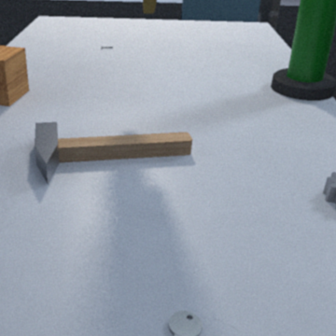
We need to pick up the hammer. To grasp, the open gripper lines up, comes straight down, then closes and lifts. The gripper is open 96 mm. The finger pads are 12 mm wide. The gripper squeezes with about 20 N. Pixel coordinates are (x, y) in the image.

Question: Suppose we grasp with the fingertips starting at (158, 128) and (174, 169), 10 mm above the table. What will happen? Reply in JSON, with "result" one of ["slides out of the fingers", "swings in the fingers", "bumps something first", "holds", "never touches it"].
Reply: {"result": "swings in the fingers"}
